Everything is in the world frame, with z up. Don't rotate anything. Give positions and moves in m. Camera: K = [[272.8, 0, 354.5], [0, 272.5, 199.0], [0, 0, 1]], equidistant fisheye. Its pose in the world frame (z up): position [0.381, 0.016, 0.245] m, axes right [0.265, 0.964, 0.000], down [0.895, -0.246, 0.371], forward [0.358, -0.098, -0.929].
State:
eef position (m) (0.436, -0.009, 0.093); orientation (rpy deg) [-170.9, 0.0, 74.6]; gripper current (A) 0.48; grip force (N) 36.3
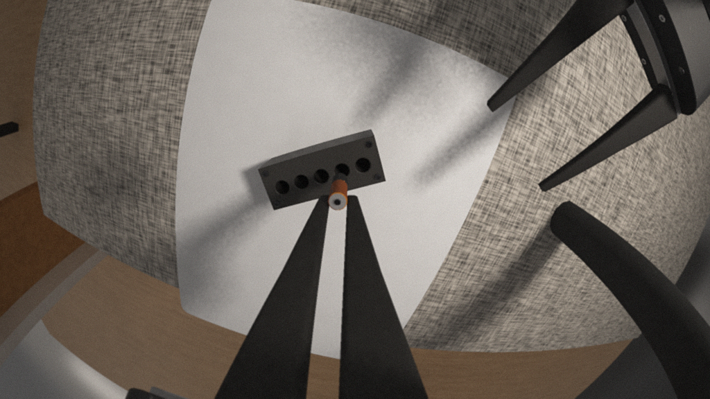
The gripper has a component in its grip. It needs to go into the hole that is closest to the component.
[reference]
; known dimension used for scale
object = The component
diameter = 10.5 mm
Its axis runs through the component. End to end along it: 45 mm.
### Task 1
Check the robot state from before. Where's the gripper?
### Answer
(0.436, -0.009, 0.093)
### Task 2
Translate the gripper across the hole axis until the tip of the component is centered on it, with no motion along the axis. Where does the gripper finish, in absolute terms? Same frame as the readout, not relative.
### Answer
(0.436, -0.009, 0.093)
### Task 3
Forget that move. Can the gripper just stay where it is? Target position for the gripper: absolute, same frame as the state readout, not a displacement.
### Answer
(0.436, -0.009, 0.093)
